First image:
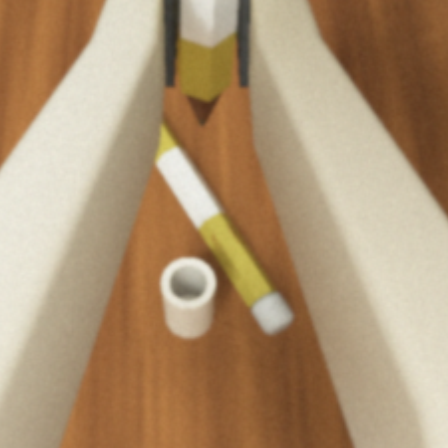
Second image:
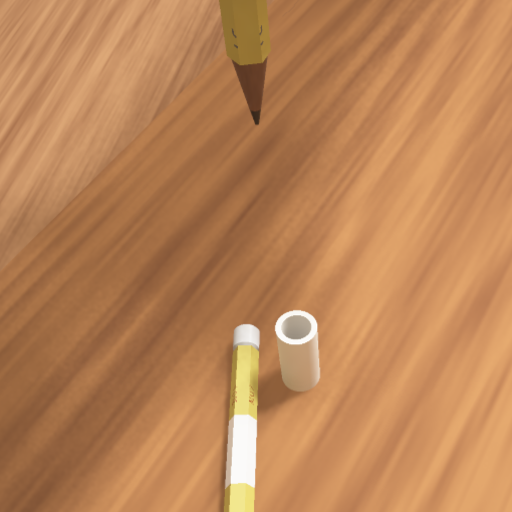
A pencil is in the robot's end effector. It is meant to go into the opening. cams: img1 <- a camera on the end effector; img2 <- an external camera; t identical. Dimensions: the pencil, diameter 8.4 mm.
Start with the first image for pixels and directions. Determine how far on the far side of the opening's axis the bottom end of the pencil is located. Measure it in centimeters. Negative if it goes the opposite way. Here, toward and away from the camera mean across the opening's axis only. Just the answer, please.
0.2
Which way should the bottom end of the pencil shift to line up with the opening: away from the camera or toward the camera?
toward
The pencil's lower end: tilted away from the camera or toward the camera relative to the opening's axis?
away
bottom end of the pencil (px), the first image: x=202, y=124
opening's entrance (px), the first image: x=188, y=282
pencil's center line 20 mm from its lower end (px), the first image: x=204, y=62
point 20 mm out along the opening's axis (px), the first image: x=187, y=252
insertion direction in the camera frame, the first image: [-0.01, 0.58, 0.81]
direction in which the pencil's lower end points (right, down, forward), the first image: [-0.02, 0.56, 0.83]
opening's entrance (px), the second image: x=296, y=327
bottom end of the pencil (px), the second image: x=257, y=123
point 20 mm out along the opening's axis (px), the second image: x=292, y=283
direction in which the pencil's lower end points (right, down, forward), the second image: [0.00, 0.59, 0.81]
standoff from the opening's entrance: 7.3 cm
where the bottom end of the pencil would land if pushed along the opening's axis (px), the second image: x=282, y=329
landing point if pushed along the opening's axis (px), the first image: x=201, y=272
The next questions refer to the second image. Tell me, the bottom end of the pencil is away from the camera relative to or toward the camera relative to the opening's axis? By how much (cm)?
0.0 cm
